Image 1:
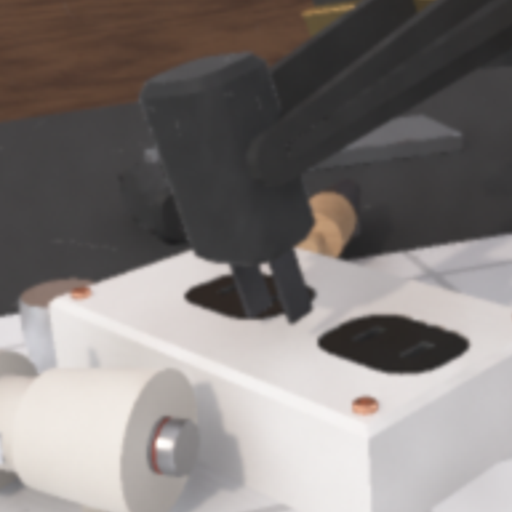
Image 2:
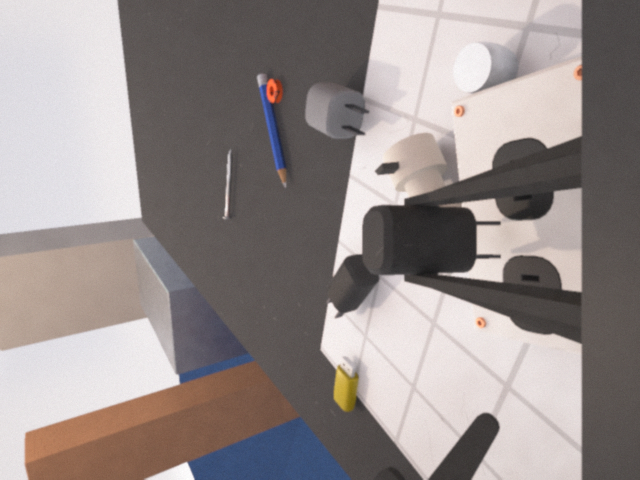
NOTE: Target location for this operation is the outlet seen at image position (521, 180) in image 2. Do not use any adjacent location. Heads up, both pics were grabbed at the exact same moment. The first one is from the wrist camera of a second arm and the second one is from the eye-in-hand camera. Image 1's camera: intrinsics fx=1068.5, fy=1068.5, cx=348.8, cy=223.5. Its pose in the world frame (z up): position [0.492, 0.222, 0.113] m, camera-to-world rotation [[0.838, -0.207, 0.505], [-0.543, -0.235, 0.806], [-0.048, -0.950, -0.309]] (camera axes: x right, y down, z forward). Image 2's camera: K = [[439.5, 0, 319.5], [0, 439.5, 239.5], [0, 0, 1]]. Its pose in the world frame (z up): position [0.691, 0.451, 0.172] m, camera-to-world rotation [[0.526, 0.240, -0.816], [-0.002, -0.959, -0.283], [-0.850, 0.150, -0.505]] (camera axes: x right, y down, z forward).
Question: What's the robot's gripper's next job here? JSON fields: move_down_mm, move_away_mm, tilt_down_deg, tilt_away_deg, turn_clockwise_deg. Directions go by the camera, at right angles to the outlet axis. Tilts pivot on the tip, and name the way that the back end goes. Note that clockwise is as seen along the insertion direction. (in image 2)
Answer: {"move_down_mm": -20.4, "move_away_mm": -12.7, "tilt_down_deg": 9, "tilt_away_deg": -9, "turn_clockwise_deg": 1}
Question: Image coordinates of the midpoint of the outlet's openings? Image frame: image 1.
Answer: (250, 294)
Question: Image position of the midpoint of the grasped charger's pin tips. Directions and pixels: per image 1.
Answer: (280, 315)
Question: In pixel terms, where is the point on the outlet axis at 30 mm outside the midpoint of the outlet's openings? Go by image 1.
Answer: (239, 166)
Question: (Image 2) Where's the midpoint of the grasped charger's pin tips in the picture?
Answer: (495, 239)
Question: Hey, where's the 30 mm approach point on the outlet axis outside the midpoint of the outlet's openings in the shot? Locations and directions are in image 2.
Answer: (465, 187)
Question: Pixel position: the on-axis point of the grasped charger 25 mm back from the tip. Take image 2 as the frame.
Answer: (441, 239)
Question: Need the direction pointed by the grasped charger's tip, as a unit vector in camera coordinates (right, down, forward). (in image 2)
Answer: [0.94, 0.00, 0.35]
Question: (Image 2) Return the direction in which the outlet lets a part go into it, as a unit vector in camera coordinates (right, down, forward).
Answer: [0.85, -0.15, 0.50]
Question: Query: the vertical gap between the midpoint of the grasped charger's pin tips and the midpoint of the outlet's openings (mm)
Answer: 3.9
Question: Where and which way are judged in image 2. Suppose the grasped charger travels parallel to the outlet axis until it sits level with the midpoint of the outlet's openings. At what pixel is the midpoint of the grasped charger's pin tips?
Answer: (502, 238)
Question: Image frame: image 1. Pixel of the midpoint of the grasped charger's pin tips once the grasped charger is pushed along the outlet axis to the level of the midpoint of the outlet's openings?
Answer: (281, 332)
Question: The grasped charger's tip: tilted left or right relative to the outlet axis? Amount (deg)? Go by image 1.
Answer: 13 degrees right
